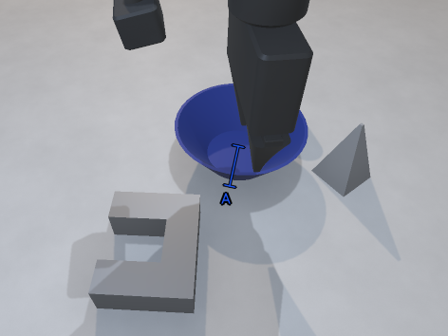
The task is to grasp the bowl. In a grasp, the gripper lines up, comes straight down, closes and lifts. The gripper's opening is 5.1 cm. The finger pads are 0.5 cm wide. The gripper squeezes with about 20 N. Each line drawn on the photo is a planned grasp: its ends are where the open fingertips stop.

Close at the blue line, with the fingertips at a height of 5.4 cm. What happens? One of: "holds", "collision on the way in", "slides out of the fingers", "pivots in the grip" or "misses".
misses
